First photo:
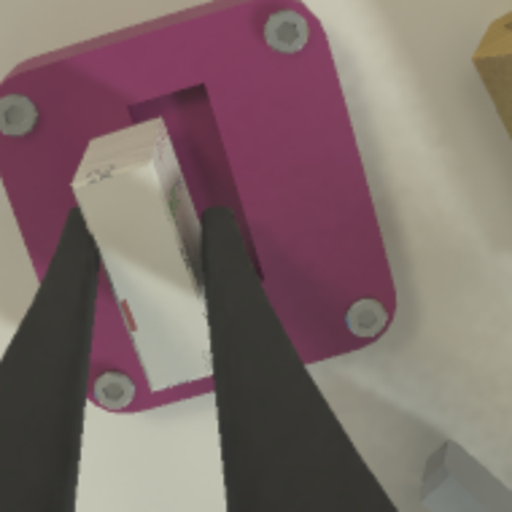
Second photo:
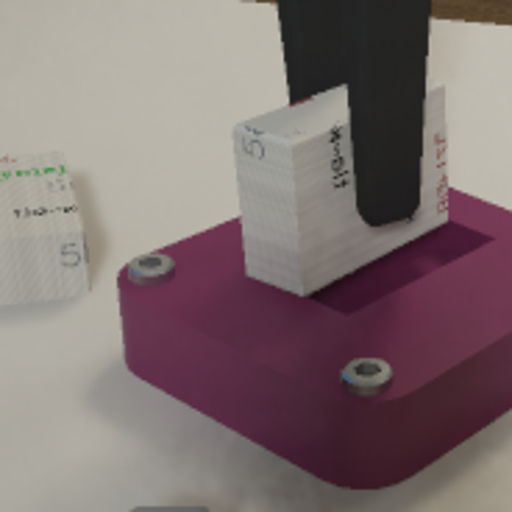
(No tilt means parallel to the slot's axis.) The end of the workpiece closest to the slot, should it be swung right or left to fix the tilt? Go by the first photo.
It should be swung left.
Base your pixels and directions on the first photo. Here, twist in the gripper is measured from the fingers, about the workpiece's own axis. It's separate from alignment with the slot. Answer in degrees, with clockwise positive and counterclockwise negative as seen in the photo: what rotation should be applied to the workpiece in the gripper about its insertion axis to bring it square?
+19.4°
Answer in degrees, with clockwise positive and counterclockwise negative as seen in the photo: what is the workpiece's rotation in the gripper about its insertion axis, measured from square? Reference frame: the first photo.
-19.4°
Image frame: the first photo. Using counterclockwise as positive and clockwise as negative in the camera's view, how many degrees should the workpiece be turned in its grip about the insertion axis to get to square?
-19.4°
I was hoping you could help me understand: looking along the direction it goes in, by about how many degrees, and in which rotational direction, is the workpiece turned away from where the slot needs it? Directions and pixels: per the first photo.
1.8° counterclockwise
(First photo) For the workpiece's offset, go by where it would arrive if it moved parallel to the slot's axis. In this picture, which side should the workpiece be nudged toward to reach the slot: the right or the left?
It should be nudged toward the right.
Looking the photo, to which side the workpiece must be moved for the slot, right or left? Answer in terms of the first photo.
Right
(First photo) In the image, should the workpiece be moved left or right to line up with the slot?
Right
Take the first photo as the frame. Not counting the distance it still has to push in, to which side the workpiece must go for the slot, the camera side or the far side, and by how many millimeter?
To the camera side, 4.0 mm.
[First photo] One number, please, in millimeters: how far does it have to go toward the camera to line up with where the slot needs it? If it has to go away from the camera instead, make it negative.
+4.0 mm
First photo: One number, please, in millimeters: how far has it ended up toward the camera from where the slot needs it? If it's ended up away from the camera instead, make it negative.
-4.0 mm
